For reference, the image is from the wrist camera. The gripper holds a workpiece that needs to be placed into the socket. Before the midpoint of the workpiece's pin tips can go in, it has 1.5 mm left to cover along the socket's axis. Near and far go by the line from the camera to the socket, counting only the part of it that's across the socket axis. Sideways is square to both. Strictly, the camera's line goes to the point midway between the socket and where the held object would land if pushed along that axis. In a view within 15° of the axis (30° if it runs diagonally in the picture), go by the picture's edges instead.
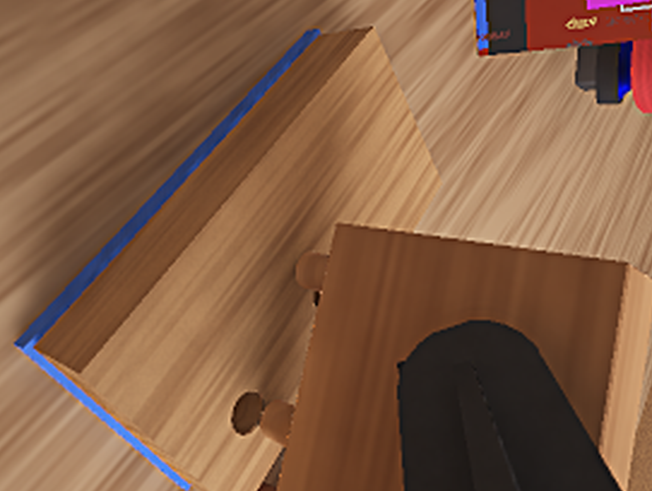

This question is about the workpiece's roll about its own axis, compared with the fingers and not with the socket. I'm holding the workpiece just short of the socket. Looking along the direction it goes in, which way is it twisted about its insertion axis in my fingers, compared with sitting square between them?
Counterclockwise
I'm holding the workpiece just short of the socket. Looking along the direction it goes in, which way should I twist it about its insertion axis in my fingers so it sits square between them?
Clockwise
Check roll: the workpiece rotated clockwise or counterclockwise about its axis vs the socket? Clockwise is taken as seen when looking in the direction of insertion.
counterclockwise
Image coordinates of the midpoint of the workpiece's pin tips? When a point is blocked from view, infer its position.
[289, 342]
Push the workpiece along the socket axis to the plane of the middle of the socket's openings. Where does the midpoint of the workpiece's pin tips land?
[285, 340]
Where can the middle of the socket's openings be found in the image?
[290, 349]
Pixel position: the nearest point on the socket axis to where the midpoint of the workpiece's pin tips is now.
[294, 350]
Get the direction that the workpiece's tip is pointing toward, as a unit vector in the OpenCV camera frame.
[-0.72, -0.07, 0.69]
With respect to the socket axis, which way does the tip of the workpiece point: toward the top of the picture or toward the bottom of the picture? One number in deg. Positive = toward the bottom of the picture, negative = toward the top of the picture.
-1
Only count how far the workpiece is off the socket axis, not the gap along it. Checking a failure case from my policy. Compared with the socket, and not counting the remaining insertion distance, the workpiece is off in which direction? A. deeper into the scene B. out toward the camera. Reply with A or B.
B
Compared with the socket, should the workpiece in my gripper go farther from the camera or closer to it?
It should go farther from the camera.
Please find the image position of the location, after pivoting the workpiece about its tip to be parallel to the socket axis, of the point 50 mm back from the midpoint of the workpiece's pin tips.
[485, 406]
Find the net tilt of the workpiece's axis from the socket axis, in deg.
1 degree
